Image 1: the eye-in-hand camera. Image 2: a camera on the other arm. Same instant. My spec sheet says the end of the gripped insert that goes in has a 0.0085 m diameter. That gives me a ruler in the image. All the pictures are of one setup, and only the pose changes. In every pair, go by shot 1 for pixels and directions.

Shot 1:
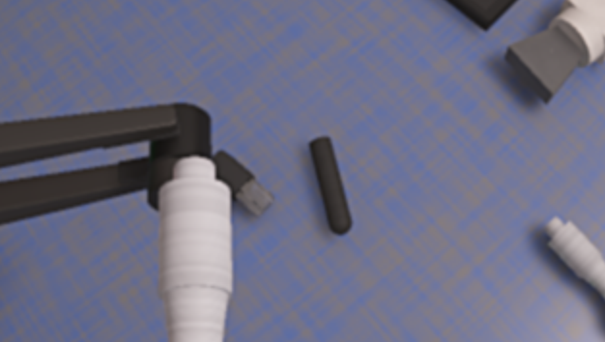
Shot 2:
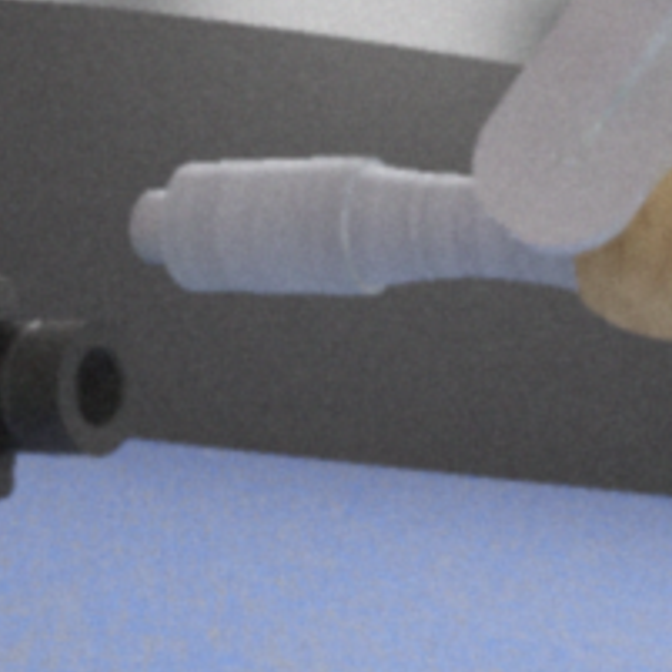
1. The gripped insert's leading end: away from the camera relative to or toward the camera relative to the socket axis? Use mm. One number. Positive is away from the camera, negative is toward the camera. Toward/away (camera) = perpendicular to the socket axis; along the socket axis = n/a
-19.8
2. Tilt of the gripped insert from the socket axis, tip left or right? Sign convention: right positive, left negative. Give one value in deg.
0
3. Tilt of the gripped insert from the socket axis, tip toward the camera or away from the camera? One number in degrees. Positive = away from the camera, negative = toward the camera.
-3
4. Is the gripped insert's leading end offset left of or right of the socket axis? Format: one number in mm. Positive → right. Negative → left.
3.2

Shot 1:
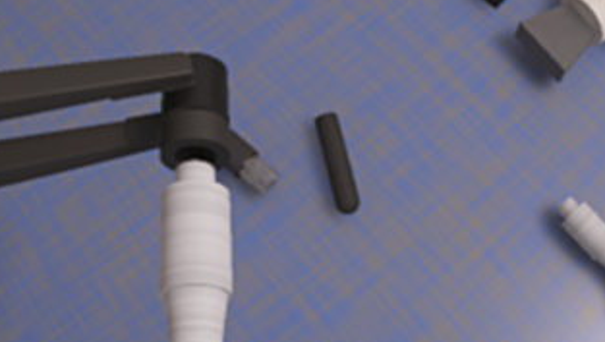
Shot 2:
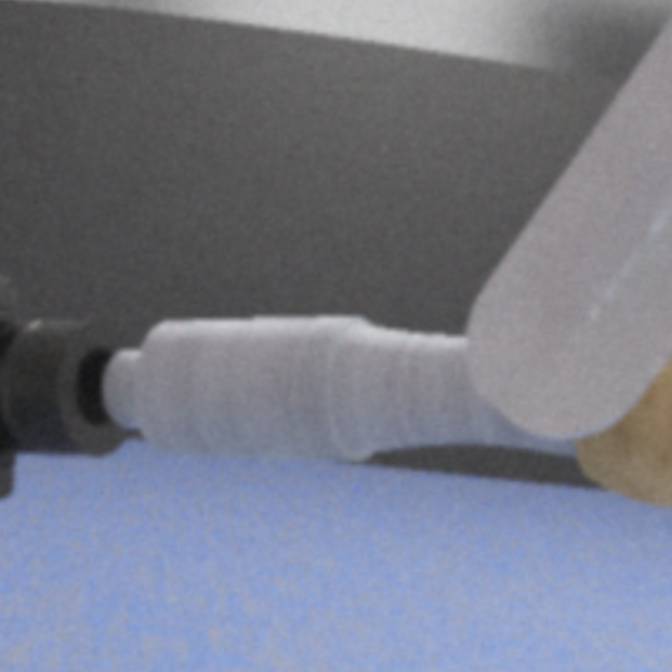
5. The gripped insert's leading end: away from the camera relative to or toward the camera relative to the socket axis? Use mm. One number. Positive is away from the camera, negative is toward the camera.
0.0
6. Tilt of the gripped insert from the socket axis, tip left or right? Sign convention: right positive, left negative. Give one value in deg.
0
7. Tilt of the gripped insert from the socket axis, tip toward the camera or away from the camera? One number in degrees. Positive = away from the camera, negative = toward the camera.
0
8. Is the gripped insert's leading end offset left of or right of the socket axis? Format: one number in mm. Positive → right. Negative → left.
0.0
